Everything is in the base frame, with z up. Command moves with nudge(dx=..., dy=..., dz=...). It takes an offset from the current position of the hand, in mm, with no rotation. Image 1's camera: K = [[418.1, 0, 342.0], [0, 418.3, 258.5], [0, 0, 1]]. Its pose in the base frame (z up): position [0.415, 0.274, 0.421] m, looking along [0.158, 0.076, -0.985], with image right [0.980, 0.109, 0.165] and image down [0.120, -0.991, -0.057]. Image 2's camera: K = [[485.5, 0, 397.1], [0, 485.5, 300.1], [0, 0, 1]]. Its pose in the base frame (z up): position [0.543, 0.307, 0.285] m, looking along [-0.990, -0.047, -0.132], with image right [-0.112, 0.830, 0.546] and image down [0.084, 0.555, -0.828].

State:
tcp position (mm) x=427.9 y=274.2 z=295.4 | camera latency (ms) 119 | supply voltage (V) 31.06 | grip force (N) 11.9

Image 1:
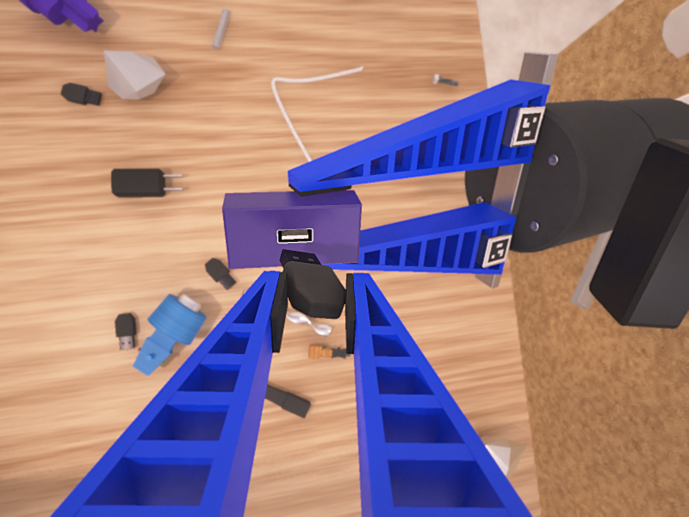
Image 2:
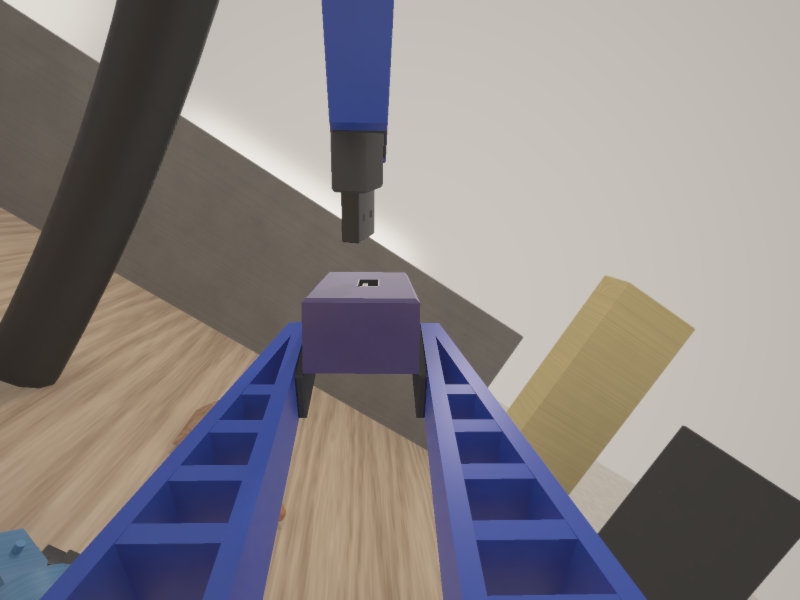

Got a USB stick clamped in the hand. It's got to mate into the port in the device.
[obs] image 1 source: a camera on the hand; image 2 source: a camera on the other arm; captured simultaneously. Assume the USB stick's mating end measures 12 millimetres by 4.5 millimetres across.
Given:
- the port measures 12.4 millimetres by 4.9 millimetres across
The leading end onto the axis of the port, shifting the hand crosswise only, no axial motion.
nudge(dx=-0.2, dy=2.1, dz=1.3)
